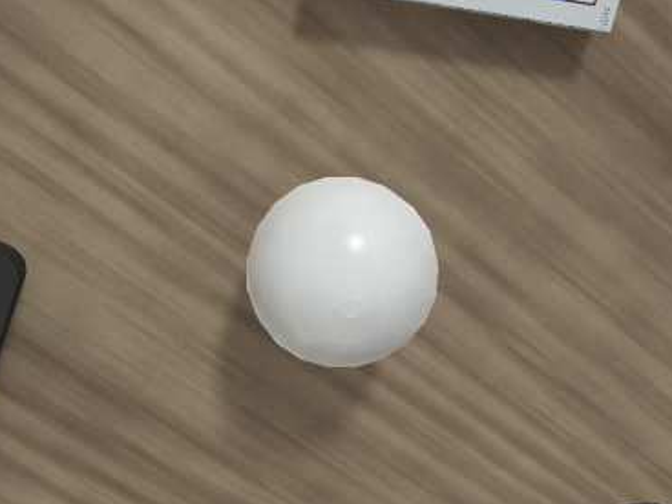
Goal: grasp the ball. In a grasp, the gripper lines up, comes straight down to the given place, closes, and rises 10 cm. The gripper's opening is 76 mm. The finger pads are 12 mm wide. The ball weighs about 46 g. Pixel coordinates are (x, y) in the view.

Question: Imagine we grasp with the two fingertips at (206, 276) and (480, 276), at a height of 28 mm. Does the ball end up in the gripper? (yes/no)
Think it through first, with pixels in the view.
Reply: Way in: clear.
The fingers overlap it by 25 mm from their tips.
Width at the pads: 51 mm
Once gripped, the pads press on it about 10° from head-on.
Weight: about 46 g
Center of mass: (340, 272), 1 mm horizontally from the middle of where it's gripped
The pads can hold that.
Answer: yes
